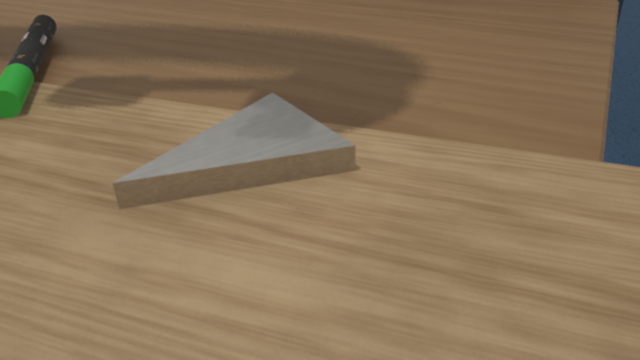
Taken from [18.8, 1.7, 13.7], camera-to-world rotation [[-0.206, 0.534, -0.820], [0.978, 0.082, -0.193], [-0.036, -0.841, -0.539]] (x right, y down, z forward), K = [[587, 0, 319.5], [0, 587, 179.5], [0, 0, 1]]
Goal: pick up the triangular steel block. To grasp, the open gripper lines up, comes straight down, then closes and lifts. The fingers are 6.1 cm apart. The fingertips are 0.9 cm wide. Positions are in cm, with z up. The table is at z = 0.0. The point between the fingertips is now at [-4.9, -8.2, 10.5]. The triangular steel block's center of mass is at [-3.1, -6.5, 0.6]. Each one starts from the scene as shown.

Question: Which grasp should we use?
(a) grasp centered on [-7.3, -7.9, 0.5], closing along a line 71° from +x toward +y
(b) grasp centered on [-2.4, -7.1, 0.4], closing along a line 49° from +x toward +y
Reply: (b)
